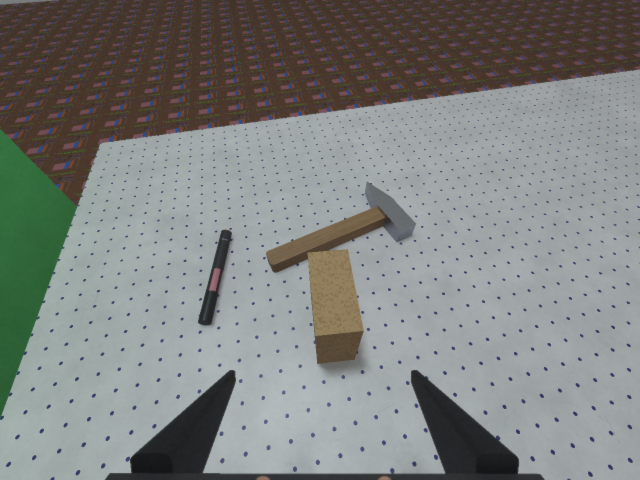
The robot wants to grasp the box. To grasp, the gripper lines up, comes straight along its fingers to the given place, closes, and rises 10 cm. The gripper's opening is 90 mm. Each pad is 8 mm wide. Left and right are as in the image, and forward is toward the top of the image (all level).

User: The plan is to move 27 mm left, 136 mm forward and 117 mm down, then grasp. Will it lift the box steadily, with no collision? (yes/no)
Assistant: no

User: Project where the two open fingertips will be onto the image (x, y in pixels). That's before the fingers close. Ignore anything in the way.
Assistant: (258, 267) and (338, 267)
